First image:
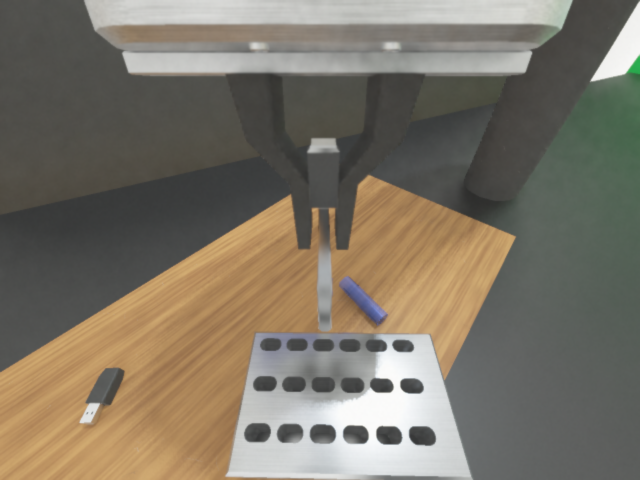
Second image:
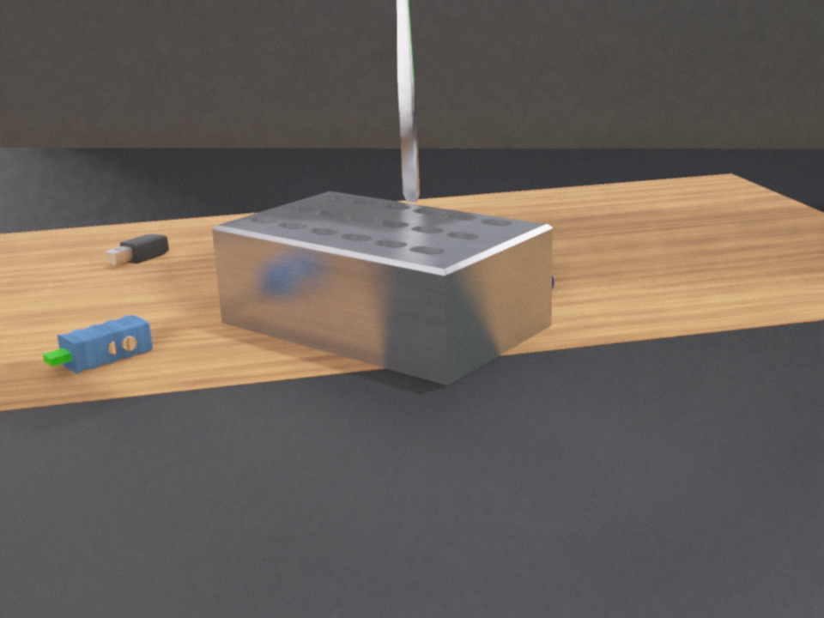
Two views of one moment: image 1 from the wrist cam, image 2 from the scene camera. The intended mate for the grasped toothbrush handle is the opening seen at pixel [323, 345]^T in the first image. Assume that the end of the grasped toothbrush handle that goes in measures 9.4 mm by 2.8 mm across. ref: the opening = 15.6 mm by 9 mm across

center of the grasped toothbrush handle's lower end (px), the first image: [324, 330]
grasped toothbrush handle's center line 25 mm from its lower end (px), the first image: [324, 314]
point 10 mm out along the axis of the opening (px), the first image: [323, 339]
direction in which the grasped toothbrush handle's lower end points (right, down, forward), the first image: [0.02, 0.70, 0.72]
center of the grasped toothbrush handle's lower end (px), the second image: [411, 201]
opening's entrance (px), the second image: [396, 206]
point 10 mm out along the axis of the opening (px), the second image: [395, 186]
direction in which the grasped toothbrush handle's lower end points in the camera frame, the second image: [0.04, 0.94, 0.33]
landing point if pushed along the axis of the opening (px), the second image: [411, 202]
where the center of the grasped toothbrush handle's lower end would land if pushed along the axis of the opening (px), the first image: [324, 330]
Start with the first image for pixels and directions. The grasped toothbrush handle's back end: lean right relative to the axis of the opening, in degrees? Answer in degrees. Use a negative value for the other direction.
0
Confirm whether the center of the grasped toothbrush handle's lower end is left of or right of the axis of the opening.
right
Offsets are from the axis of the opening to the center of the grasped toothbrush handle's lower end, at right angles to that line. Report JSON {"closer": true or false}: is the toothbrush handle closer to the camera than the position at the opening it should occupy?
{"closer": false}
